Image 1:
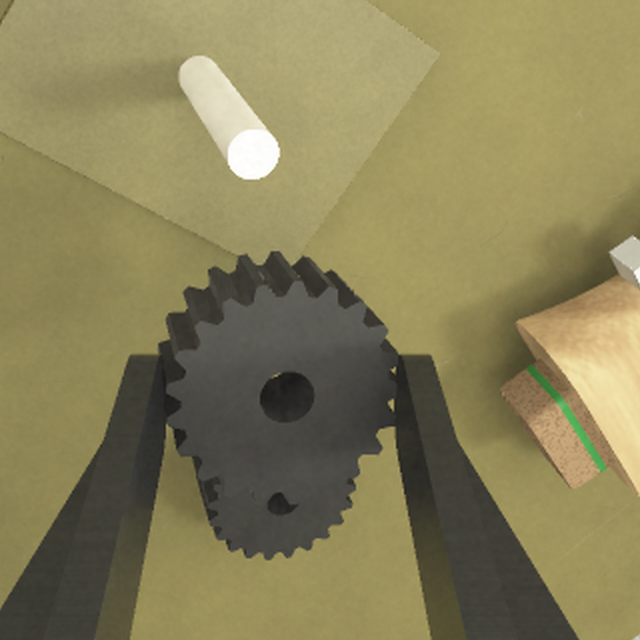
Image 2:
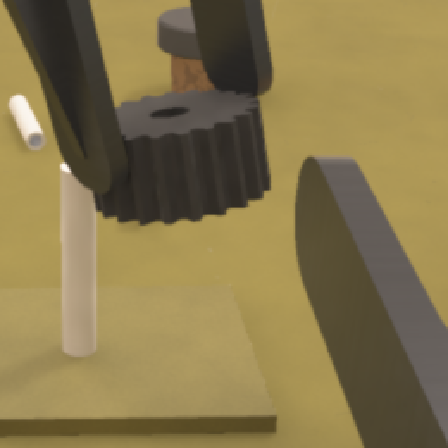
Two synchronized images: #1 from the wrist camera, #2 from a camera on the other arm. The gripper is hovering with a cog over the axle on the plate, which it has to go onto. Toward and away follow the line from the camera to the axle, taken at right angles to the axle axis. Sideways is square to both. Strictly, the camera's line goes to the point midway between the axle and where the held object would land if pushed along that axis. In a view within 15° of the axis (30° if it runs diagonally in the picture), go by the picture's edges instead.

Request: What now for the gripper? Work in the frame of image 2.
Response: Swing the cog's tail end 9.3 deg to the right and 5.9 deg nearer to the camera, pivoting on its leading end. Shift the cog 22.2 mm to the left and 25.3 mm further from the camera. Then slide it straight on.
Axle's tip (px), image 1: [253, 154]
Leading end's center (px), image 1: [266, 355]
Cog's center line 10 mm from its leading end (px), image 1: [277, 378]
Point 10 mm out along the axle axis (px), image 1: [269, 177]
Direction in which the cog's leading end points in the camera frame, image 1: [-0.19, -0.28, 0.94]
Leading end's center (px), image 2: [182, 194]
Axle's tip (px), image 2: [78, 166]
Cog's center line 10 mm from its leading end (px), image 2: [174, 147]
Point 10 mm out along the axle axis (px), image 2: [78, 125]
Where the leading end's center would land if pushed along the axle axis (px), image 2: [181, 215]
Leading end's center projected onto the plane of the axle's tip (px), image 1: [259, 341]
